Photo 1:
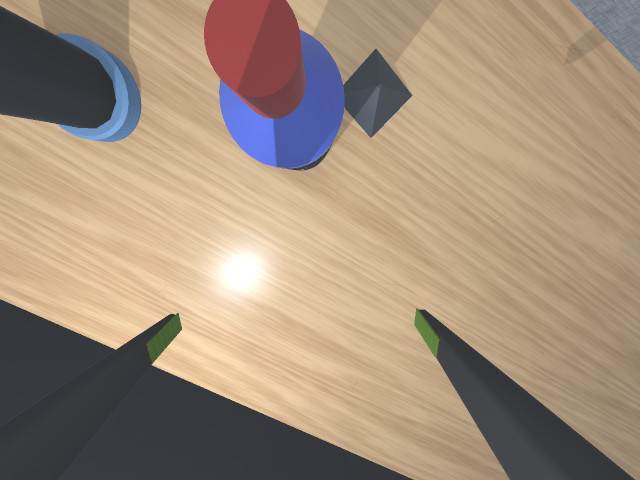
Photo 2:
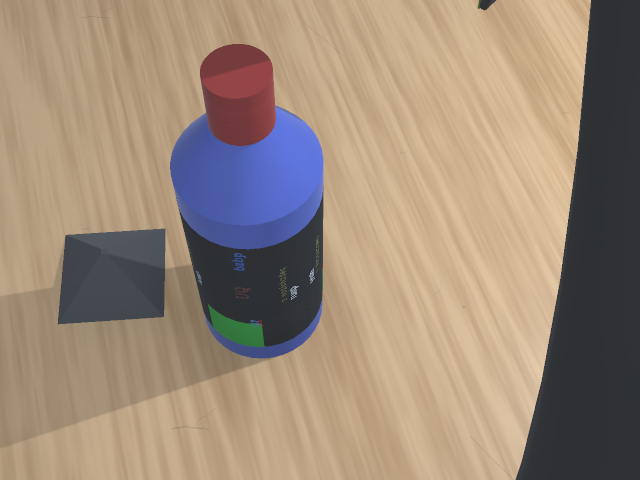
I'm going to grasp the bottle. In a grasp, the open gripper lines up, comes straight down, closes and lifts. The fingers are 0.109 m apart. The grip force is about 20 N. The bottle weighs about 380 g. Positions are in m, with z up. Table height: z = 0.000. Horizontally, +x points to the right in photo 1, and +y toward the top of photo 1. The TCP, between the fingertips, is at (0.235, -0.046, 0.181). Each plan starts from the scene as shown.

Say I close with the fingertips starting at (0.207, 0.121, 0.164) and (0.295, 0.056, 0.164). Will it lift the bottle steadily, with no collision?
No

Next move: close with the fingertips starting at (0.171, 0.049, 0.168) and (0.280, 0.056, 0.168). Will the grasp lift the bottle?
Yes

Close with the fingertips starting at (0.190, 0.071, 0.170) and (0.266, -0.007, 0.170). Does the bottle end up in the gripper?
No

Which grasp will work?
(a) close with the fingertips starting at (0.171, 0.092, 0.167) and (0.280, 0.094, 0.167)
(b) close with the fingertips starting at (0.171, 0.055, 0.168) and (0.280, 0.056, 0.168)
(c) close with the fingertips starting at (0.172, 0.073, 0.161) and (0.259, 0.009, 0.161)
(b)

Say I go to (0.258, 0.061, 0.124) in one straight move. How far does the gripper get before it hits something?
About 0.096 m

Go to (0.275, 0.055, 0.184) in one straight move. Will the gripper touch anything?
Yes

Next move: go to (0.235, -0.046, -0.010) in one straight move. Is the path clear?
No.
